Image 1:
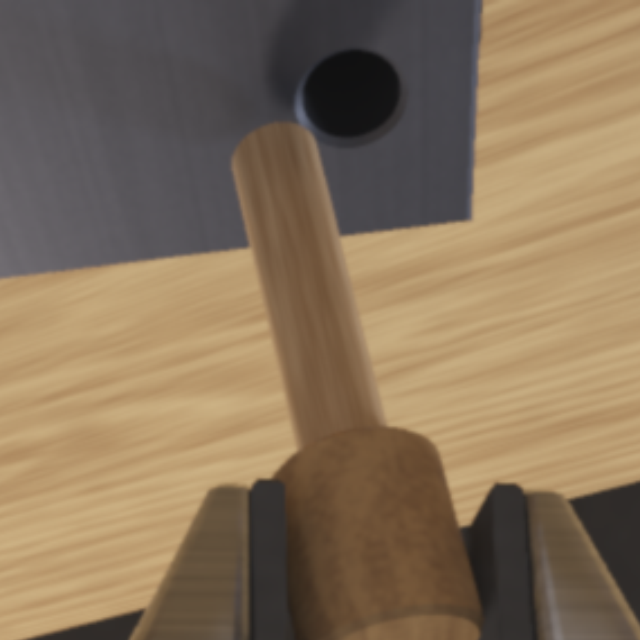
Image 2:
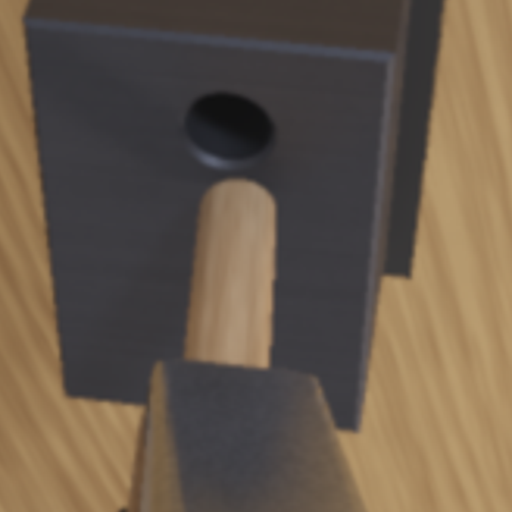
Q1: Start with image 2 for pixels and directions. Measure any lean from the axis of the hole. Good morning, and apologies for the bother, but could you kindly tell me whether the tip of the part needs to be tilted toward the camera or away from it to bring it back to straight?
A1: Toward
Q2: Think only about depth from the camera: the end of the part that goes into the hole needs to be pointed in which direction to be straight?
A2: Toward the camera
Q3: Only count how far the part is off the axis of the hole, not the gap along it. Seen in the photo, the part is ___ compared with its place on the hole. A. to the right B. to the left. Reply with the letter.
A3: A
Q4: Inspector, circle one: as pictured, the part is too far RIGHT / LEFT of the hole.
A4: Right
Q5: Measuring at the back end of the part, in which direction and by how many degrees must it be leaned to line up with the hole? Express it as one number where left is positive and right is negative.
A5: +5°
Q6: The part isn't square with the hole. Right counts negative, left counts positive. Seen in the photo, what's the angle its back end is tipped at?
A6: -5°
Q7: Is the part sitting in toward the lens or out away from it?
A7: out
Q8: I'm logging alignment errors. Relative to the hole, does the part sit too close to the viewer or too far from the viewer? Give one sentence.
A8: It sits too far from the viewer.
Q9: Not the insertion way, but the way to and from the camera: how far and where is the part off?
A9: 5.9 mm too far from the camera
